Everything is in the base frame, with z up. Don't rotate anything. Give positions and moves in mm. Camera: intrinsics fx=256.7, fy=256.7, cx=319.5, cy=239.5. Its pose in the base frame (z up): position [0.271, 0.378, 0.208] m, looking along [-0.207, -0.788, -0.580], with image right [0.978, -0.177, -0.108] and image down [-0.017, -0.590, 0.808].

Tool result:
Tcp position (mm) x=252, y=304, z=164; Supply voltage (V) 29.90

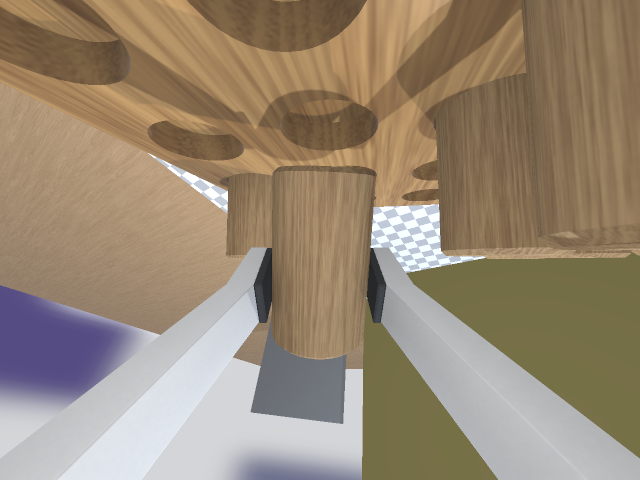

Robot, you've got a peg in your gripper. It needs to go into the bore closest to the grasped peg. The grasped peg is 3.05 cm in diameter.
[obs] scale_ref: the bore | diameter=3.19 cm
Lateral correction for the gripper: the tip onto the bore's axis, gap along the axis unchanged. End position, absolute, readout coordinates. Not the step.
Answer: x=252, y=298, z=160
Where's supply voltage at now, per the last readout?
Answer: 29.90 V
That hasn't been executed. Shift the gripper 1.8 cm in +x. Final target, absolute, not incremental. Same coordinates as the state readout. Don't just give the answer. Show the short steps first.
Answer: Now at x=252, y=304, z=164
Move by x=18, y=0, z=0
x: 252 + 18 = 270
y: 304 + 0 = 304
z: 164 + 0 = 164
So: x=270, y=304, z=164
